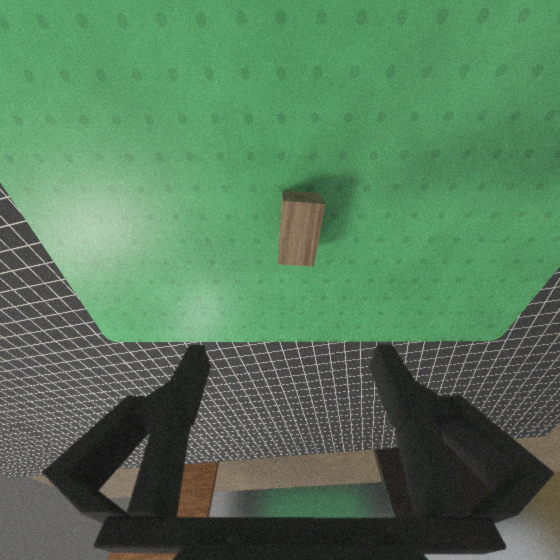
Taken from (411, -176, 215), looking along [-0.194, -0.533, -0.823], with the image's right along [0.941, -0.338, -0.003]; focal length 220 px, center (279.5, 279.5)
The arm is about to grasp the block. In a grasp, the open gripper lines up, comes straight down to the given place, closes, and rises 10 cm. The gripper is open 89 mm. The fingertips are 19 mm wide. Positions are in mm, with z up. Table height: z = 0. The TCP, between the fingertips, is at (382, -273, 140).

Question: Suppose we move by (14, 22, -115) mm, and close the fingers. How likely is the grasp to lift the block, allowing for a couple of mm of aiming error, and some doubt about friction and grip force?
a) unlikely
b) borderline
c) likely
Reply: c
